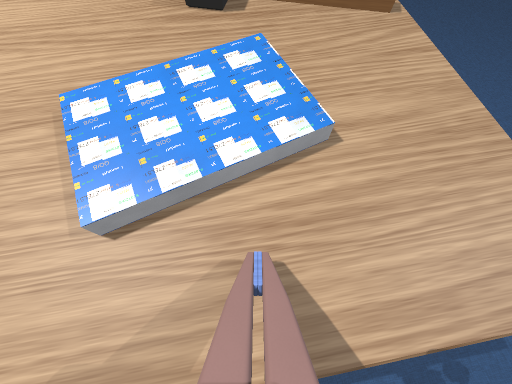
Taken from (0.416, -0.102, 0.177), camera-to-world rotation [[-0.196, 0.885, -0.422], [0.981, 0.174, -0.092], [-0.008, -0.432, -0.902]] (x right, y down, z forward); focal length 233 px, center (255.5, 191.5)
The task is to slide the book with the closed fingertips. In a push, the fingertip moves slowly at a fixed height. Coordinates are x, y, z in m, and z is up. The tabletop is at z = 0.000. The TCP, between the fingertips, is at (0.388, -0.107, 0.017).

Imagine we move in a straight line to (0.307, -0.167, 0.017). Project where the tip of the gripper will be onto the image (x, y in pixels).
(207, 146)

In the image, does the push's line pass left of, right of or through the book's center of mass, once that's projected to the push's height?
Through it

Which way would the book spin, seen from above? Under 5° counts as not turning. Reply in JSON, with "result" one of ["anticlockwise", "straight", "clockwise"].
{"result": "straight"}
